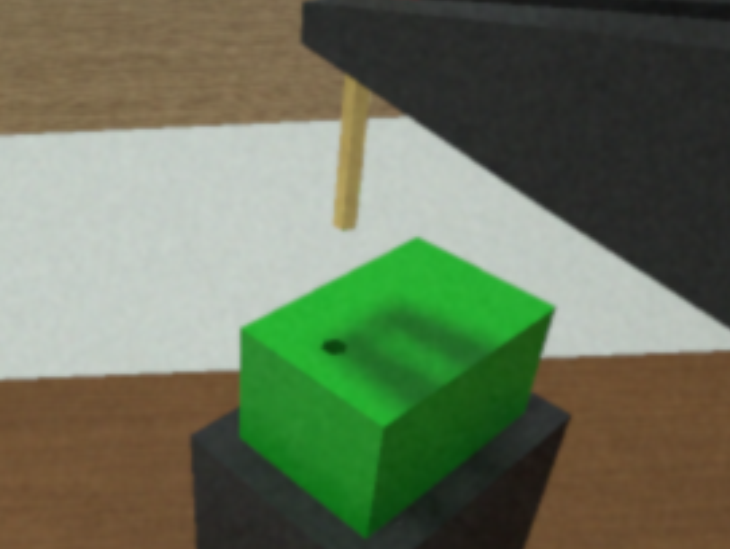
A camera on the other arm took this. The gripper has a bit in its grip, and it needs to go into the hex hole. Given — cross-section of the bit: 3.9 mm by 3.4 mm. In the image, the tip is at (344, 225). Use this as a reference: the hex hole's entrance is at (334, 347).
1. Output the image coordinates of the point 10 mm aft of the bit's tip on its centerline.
(350, 163)
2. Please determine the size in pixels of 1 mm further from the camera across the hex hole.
3.7
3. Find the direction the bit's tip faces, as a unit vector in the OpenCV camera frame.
[-0.04, 0.78, 0.63]
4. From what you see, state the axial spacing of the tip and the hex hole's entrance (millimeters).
23 mm
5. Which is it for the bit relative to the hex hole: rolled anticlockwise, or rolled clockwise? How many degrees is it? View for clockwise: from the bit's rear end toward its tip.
Unclear from this view: probably between 32° clockwise and 12° anticlockwise. A closer look or another angle would help.
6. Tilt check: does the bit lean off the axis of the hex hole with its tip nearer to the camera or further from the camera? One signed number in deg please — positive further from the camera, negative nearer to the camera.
0
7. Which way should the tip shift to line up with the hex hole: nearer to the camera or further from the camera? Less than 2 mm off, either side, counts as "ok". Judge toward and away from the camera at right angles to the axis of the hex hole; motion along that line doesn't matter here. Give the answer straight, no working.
ok
